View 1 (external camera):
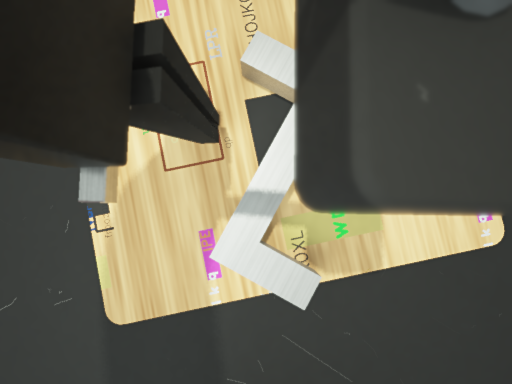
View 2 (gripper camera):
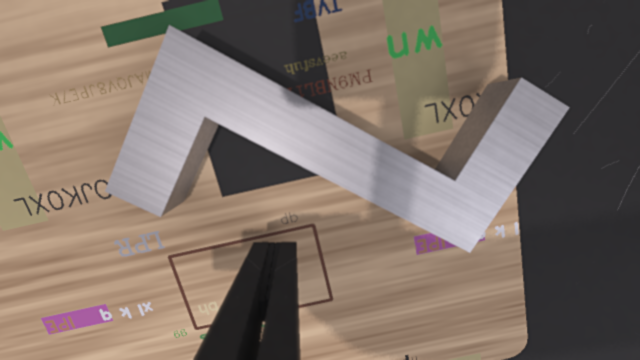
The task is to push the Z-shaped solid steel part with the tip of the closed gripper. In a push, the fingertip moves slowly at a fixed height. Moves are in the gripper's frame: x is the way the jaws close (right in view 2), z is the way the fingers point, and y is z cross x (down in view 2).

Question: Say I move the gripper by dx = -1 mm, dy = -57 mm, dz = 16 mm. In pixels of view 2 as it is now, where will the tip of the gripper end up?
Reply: (270, 101)

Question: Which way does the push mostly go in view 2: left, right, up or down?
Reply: up

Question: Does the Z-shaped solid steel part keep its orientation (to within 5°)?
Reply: No.

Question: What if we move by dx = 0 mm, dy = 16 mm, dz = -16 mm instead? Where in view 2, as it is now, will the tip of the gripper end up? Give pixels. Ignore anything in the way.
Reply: (274, 310)
